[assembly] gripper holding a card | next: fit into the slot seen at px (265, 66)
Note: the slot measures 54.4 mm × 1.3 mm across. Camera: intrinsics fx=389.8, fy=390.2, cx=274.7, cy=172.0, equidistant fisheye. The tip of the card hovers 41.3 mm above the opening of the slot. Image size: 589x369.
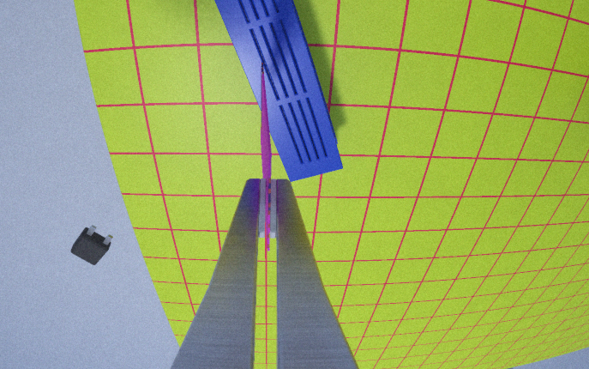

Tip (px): [261, 105]
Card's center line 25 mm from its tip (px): [263, 127]
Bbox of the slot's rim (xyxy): [250, 30, 278, 98]
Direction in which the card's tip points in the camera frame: [-0.06, -0.62, 0.78]
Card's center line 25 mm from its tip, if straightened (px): [260, 128]
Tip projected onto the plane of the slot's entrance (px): [263, 74]
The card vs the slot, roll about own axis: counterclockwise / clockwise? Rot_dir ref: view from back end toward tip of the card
Clockwise
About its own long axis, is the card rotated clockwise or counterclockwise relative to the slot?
Clockwise
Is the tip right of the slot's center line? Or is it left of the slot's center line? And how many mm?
1.0 mm left
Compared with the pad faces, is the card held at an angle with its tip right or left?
Left
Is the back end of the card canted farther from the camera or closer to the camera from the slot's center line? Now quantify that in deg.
1 degree closer
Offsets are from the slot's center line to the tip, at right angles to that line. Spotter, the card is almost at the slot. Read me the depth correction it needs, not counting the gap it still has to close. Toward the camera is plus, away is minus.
+6.6 mm
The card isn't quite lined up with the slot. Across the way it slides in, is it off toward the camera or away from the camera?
away
